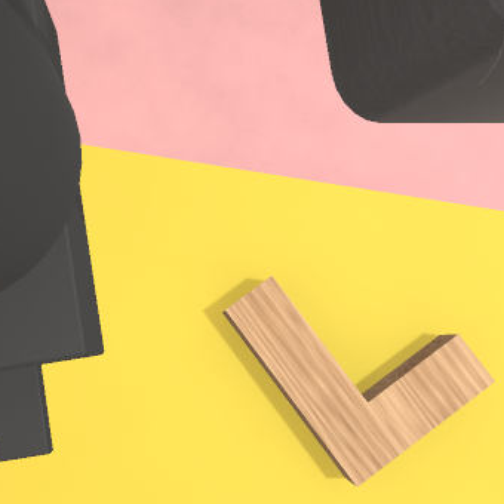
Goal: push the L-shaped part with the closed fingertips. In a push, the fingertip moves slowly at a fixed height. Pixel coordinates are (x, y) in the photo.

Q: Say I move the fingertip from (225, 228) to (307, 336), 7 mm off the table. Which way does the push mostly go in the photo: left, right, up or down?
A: down

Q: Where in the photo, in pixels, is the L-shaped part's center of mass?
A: (348, 382)

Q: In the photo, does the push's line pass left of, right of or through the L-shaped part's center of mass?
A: Through it

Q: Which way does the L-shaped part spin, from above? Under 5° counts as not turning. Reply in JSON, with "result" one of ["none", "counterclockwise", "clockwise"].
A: {"result": "none"}
